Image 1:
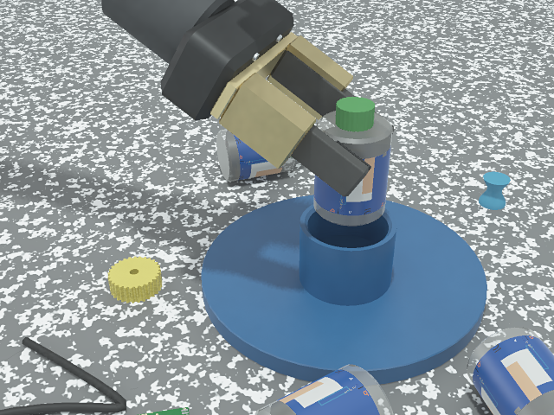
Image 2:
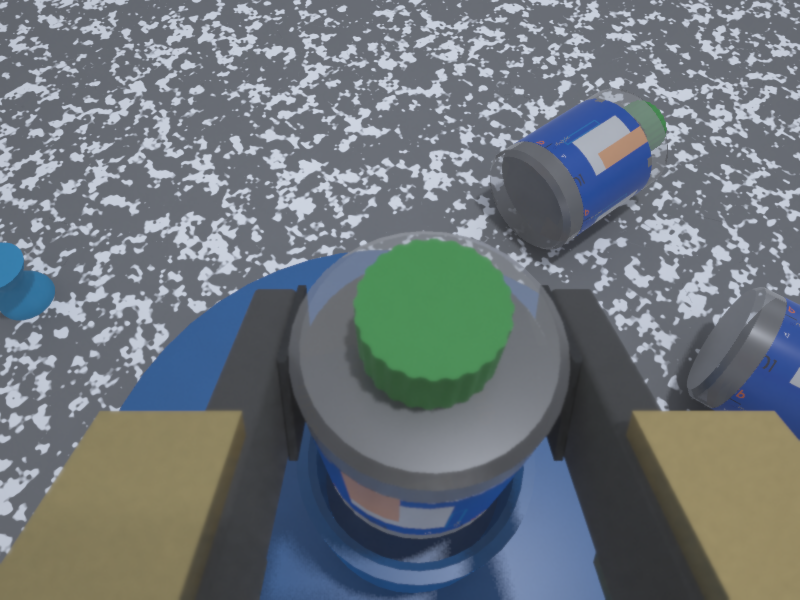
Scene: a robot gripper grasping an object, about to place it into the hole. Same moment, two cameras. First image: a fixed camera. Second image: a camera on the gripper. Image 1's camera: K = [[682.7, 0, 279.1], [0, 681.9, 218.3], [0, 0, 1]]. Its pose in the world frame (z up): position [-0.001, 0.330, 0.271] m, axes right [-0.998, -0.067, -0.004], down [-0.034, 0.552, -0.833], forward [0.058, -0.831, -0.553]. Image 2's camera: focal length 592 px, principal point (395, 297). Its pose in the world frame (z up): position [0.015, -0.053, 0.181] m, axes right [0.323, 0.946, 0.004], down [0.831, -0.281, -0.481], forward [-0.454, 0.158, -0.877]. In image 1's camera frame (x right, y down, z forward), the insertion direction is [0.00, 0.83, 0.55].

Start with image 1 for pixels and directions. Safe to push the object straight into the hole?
Yes. It's lined up and straight, so slide it straight in.
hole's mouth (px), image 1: (348, 222)
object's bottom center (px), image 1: (349, 208)
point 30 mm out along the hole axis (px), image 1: (350, 181)
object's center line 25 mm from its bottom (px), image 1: (351, 173)
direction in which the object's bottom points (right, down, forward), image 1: [0.00, 0.84, 0.55]
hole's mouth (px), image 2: (415, 452)
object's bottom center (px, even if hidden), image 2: (417, 441)
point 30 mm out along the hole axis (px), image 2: (420, 417)
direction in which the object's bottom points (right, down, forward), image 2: [0.00, 0.48, 0.88]
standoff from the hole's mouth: 10.9 mm
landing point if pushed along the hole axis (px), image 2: (415, 452)
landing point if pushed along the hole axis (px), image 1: (348, 222)
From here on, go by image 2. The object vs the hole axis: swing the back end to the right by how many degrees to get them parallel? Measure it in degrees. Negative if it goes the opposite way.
0
